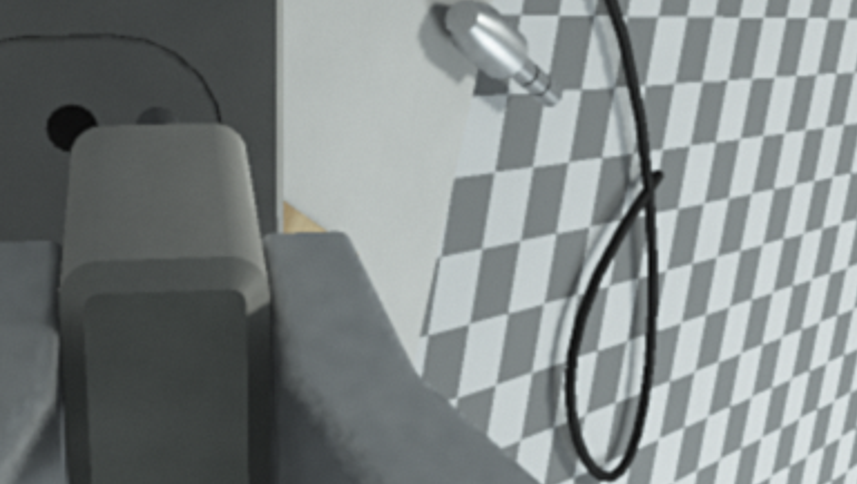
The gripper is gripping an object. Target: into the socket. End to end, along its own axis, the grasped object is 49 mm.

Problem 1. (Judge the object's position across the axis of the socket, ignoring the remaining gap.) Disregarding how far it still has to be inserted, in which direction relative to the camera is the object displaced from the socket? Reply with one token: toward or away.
toward

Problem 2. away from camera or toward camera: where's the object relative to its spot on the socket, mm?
toward camera, 3.1 mm

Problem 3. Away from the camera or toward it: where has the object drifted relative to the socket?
Toward it

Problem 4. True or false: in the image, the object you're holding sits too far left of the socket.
False

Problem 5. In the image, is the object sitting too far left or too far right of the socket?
Right
